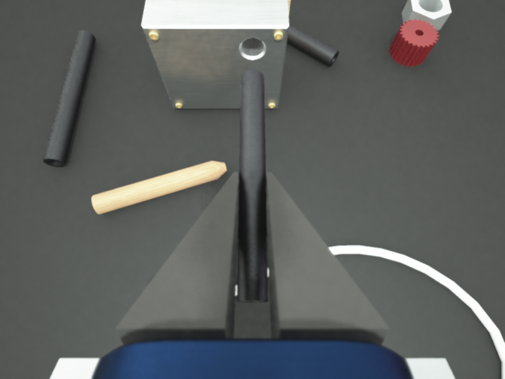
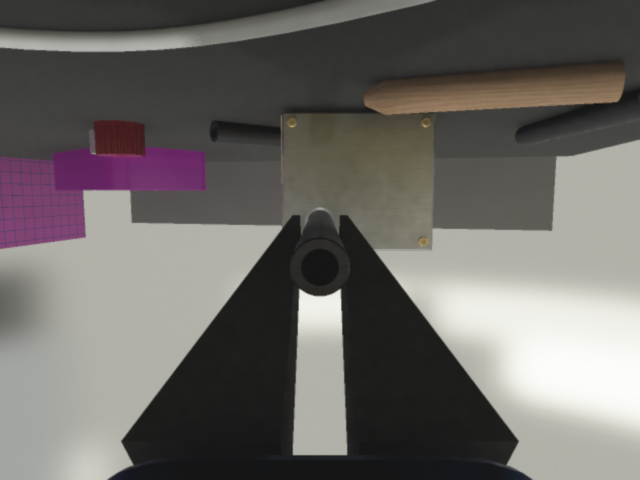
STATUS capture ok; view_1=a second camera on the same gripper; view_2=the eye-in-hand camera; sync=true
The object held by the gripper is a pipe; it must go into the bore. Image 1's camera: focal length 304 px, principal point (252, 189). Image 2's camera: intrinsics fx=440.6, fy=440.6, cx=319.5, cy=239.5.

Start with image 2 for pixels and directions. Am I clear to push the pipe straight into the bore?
Yes. It's lined up and straight, so push it straight in.
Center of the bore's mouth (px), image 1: (252, 49)
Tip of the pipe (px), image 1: (252, 78)
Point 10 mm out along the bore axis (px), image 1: (252, 62)
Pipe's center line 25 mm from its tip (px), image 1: (252, 114)
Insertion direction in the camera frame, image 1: [0.00, -0.93, 0.37]
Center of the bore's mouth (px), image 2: (319, 222)
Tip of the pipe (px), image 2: (319, 225)
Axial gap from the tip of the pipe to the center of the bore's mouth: 21.9 mm
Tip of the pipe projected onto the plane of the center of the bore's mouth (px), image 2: (319, 222)
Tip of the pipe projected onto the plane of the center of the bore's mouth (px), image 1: (252, 49)
